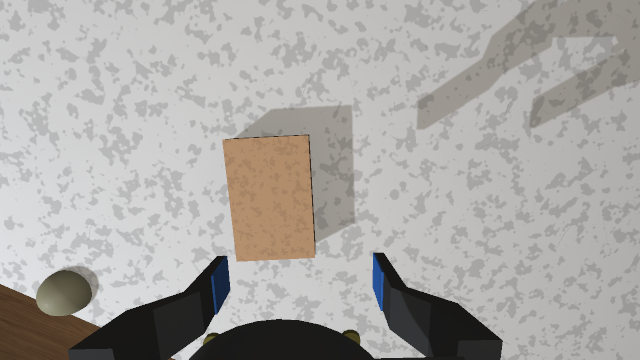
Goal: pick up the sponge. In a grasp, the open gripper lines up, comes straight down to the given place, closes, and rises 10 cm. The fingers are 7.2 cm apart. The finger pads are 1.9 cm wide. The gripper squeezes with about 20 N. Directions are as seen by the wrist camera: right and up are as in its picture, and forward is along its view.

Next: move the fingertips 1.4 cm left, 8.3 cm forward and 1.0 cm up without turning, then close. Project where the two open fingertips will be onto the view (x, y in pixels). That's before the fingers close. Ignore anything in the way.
(246, 225) and (335, 223)

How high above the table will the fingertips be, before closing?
1.0 cm

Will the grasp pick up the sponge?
No
